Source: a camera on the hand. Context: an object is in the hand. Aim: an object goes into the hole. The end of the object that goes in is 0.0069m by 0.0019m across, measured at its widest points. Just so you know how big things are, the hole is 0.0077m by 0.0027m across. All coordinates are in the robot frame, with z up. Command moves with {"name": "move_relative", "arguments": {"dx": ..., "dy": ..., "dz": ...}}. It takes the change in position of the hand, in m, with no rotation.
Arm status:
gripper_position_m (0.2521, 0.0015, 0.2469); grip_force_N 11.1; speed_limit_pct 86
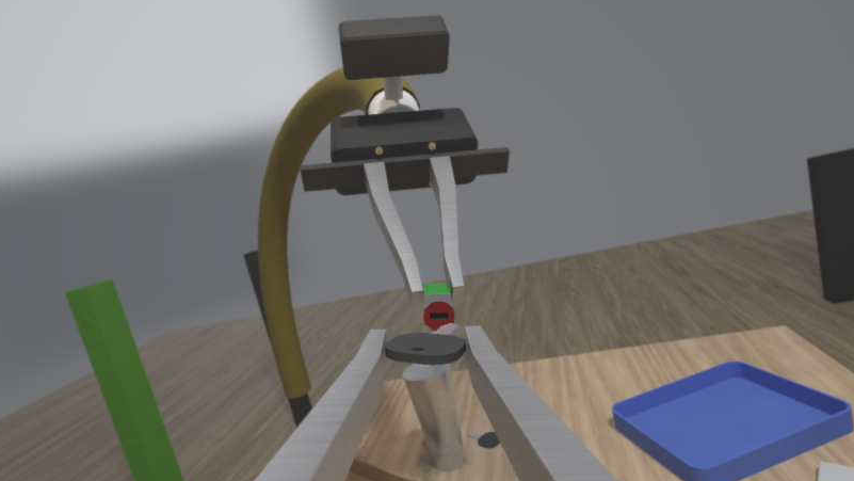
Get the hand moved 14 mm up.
{"name": "move_relative", "arguments": {"dx": 0.0000, "dy": 0.0000, "dz": 0.0140}}
